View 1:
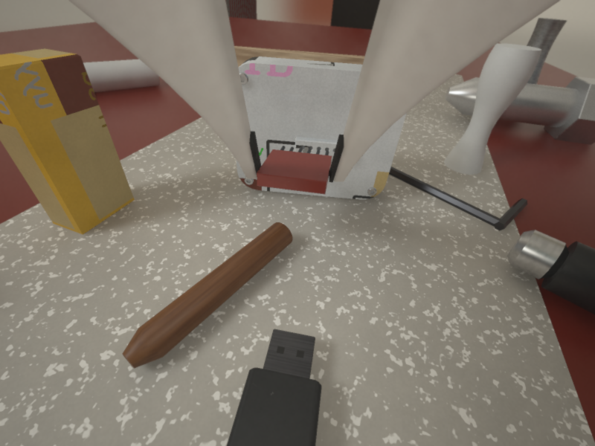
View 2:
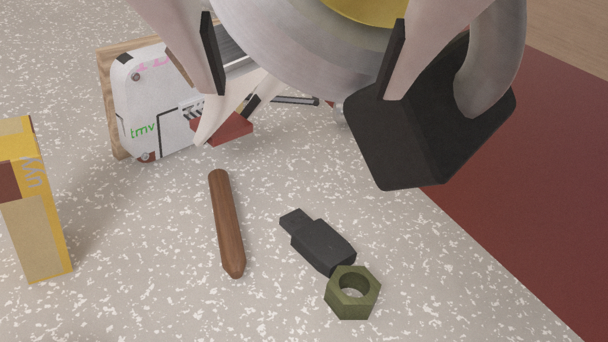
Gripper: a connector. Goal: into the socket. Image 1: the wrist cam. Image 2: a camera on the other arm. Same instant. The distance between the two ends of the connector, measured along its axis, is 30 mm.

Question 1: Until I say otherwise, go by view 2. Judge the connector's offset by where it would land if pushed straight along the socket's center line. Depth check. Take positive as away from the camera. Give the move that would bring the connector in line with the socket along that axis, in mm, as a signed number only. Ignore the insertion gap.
+7.4

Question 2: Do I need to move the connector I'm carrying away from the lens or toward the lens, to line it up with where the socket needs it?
I need to move it away from the lens.

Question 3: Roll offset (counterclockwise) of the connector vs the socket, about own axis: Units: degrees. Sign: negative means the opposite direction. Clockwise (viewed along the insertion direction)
1

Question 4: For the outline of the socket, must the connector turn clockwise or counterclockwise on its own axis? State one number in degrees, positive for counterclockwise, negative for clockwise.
-1

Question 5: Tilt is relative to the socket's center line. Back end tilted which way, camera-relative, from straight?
Toward the camera.

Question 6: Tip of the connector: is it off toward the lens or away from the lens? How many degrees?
Away from the lens, 7°
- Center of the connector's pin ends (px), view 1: (305, 149)
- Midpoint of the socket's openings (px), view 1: (323, 149)
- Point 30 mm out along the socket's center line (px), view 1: (322, 187)
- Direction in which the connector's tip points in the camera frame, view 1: [0.17, -0.57, 0.81]
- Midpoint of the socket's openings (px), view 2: (201, 103)
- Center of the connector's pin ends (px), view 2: (200, 109)
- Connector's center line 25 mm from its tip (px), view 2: (228, 131)
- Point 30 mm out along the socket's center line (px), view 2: (238, 129)
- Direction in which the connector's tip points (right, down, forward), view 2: [-0.65, -0.47, 0.60]
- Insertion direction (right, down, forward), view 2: [-0.71, -0.49, 0.50]
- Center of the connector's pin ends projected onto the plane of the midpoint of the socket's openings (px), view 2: (189, 102)
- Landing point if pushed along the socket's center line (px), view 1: (306, 140)

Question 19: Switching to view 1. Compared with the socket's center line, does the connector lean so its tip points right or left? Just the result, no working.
Right
